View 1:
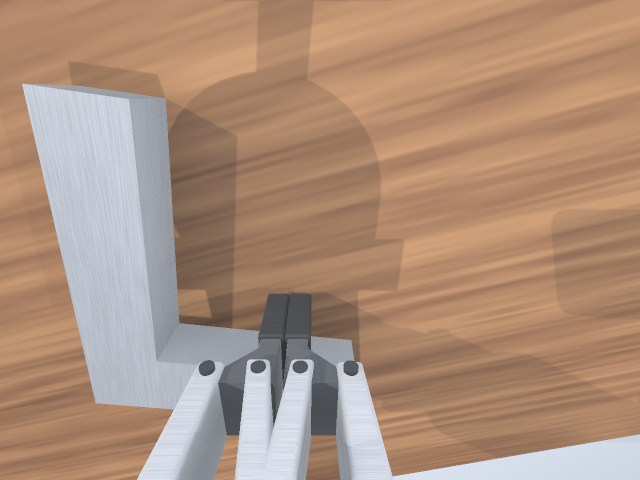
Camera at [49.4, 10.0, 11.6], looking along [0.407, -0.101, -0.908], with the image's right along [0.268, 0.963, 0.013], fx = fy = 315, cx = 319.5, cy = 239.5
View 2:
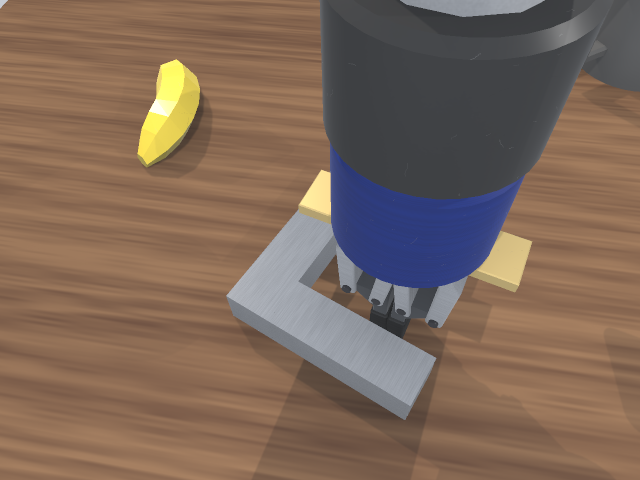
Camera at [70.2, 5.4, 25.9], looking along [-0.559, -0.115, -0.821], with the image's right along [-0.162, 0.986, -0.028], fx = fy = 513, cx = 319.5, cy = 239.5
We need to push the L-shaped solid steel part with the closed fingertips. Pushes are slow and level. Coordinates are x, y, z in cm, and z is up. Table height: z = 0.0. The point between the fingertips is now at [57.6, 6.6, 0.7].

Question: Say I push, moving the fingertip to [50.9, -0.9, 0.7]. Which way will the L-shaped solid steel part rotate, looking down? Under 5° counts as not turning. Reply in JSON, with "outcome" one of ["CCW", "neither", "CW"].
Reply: {"outcome": "CCW"}
